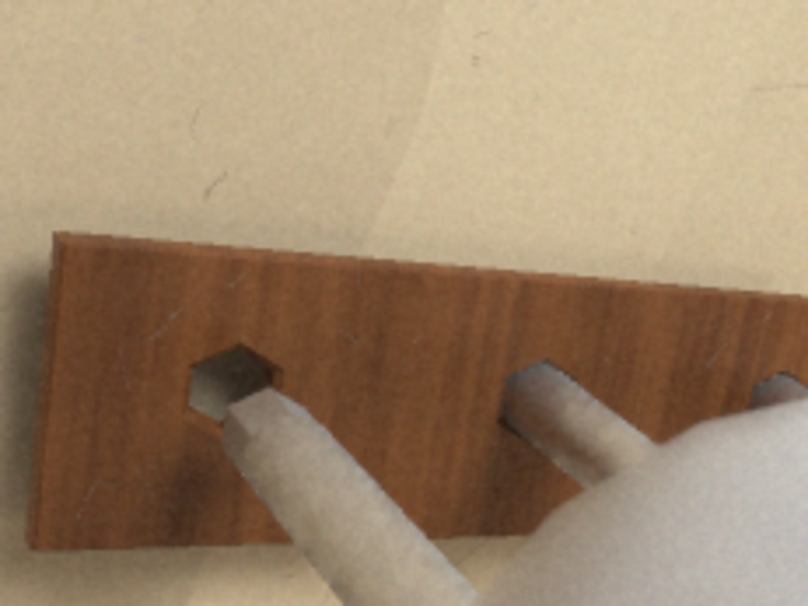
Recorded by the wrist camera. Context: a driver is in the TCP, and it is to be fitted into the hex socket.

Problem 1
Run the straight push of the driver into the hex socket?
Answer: Yes. It's lined up and straight, so push it straight in.

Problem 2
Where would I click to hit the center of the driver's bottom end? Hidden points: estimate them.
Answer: (262,426)

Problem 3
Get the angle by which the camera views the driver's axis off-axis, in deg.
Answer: 26

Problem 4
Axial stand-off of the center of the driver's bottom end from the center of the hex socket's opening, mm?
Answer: 11.0 mm

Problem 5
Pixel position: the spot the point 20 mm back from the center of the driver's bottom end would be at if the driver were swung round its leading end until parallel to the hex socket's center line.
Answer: (320,494)

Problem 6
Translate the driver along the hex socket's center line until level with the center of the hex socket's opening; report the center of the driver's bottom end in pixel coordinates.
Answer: (233,392)
